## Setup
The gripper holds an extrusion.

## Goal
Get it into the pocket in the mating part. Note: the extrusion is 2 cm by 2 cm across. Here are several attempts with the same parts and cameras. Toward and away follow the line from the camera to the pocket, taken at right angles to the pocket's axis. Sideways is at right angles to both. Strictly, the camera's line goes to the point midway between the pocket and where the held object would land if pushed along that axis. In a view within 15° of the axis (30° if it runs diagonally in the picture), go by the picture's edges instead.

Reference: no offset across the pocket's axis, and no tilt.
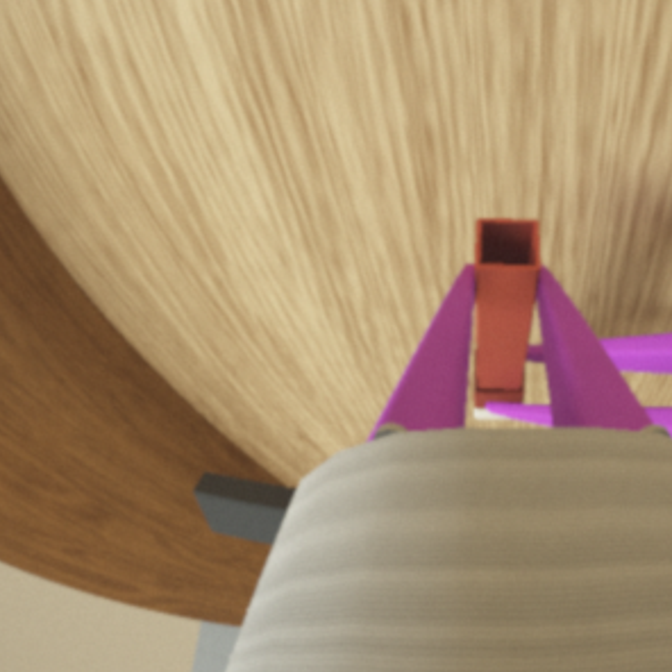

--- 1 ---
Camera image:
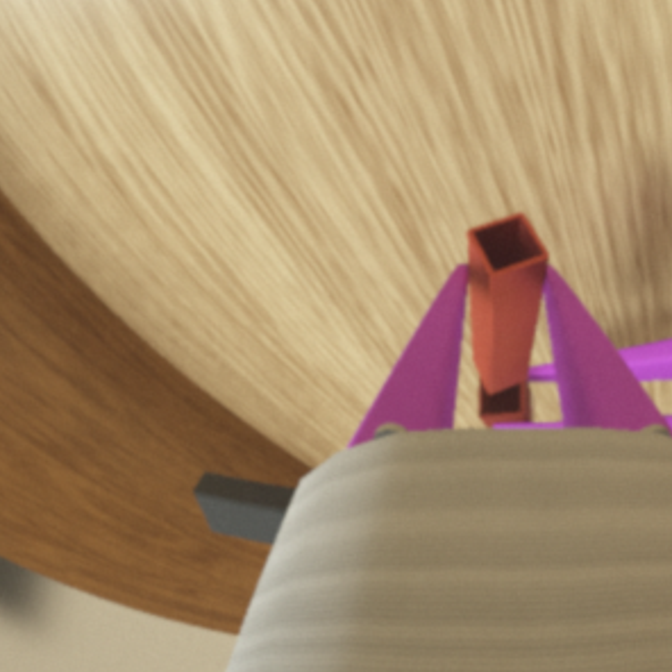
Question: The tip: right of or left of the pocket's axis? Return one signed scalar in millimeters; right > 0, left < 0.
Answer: 6
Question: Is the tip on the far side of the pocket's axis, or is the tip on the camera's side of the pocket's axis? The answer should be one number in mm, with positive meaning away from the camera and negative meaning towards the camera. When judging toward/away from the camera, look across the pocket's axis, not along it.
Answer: 0
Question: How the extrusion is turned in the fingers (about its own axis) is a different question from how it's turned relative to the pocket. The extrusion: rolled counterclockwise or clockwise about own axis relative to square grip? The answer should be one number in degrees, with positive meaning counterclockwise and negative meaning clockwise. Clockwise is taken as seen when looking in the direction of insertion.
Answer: 25
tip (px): [499, 368]
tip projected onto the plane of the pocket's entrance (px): [510, 389]
